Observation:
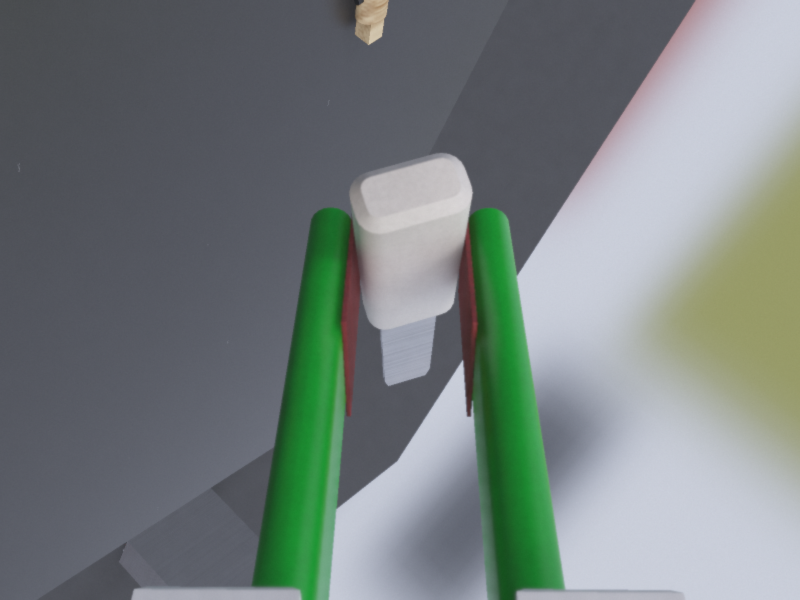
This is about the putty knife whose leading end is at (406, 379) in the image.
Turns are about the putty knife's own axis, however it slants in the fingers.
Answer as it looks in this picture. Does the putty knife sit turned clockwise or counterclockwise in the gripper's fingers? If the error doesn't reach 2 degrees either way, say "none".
counterclockwise
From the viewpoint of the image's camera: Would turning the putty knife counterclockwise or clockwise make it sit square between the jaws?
clockwise
